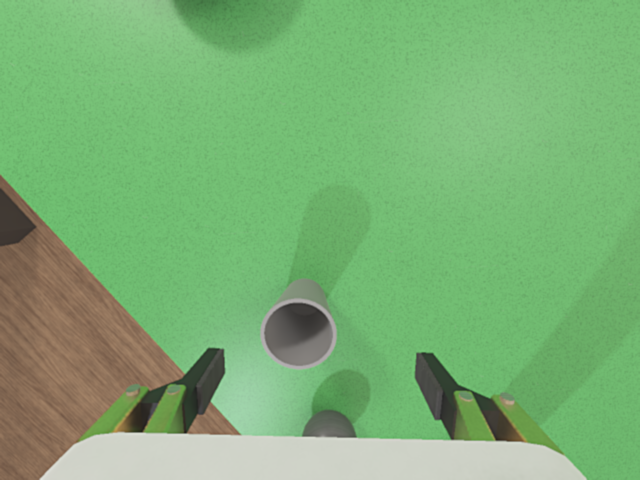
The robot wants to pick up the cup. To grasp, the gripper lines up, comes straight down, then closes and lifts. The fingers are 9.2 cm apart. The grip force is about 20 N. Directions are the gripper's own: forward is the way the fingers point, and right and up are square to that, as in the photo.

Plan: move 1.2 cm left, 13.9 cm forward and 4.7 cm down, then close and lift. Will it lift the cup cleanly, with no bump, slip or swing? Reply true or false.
true

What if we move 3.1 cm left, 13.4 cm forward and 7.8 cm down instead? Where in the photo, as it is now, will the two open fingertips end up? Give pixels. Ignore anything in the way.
[241, 351] and [335, 353]

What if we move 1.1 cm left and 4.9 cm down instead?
[208, 445] and [386, 449]
